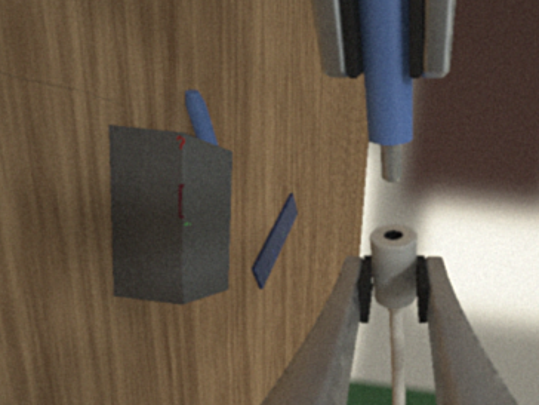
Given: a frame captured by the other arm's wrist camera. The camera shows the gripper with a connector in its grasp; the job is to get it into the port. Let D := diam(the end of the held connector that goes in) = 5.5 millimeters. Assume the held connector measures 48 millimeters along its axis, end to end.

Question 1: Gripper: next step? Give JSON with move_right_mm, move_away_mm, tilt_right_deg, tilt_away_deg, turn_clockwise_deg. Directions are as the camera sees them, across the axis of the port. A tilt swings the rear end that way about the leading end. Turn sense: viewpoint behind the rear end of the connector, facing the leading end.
{"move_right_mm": -0.1, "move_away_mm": -0.1, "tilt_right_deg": 0, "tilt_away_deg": 0, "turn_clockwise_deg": 0}
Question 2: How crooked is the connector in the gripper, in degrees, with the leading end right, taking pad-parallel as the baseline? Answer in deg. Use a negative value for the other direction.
0
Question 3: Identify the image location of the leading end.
(391, 179)
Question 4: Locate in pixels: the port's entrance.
(393, 235)
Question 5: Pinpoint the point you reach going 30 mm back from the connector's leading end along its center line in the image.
(387, 50)
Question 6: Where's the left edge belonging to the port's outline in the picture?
(383, 235)
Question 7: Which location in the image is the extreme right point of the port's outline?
(403, 234)
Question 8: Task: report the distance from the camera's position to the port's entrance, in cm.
11.3 cm
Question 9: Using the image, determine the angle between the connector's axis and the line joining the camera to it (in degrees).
68°
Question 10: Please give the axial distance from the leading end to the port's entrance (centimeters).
1.8 cm
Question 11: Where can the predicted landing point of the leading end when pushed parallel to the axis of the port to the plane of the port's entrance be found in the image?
(393, 234)
